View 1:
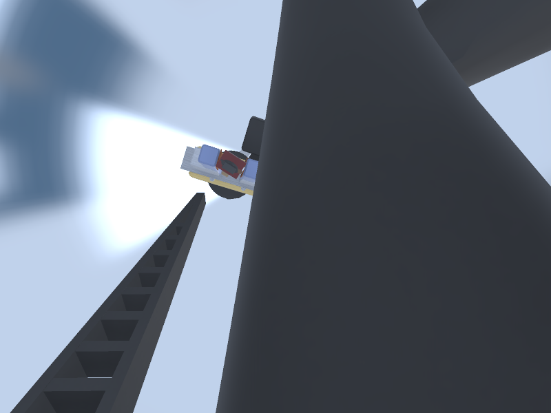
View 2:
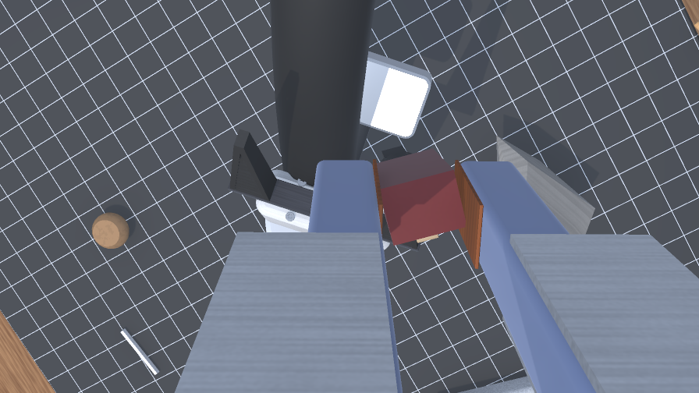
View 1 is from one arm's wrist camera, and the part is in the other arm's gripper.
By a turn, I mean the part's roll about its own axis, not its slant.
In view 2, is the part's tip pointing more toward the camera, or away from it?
away

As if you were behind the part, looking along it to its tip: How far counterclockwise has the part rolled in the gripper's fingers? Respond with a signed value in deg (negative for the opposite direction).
15
